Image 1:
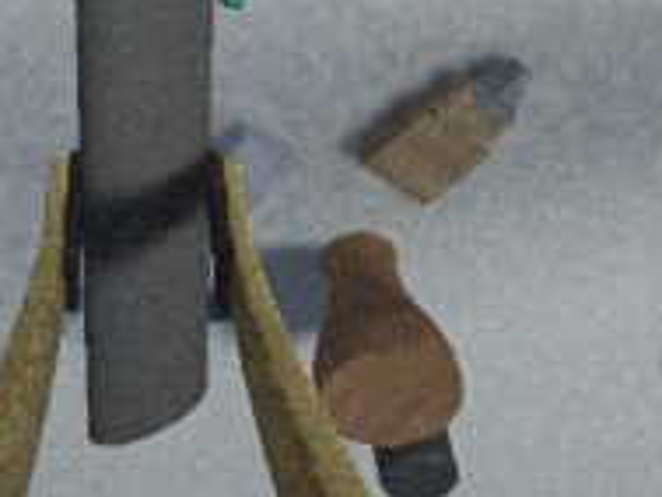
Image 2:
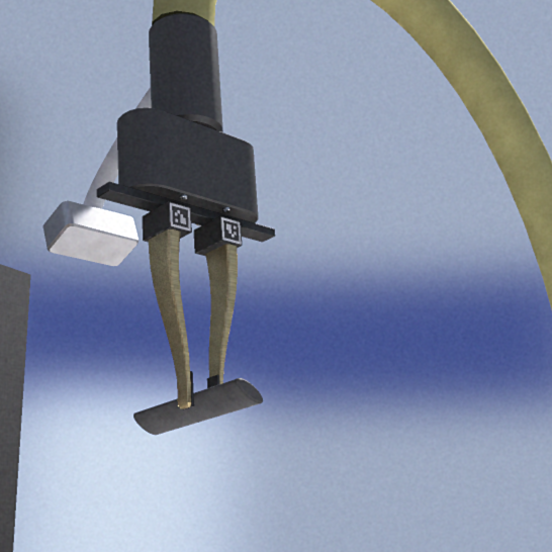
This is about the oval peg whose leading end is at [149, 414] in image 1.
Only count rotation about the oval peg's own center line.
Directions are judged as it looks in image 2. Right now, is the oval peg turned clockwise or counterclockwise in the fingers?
Clockwise
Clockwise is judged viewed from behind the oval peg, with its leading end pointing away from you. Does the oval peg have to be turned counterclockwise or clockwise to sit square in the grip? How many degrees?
Clockwise, 31°
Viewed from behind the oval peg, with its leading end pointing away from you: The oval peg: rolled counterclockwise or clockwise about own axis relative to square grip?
Counterclockwise
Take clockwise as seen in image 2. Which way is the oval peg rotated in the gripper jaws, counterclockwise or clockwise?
Clockwise
